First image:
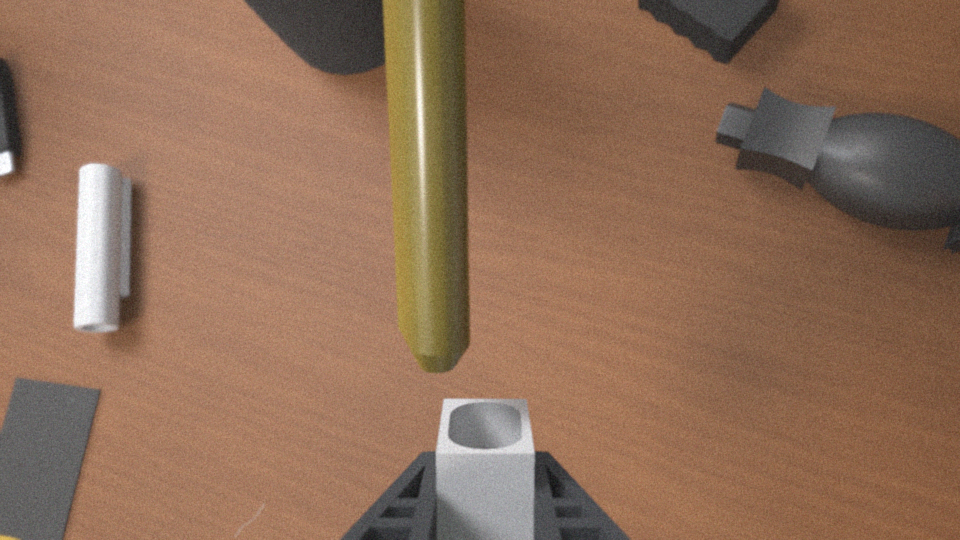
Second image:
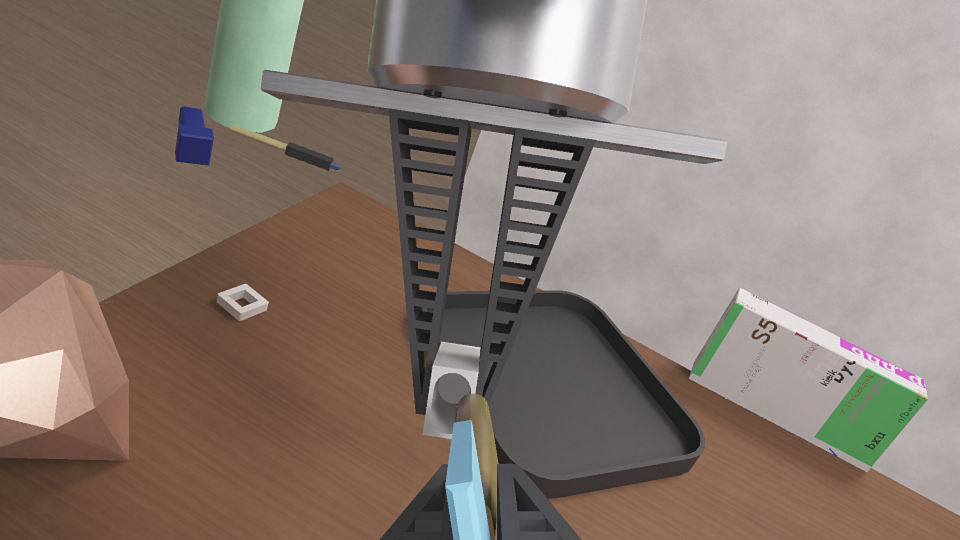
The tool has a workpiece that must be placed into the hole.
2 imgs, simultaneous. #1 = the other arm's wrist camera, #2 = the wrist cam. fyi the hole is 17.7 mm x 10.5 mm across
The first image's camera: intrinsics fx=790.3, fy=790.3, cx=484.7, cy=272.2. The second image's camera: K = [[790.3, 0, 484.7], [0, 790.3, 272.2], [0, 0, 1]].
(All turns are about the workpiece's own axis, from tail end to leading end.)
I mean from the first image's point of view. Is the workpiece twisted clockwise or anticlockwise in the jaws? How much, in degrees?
Anticlockwise, 9°

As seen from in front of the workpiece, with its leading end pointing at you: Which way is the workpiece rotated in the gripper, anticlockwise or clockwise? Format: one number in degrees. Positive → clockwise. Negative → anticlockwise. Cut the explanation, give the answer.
9

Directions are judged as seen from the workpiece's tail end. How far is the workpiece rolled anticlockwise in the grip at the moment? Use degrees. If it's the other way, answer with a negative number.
9
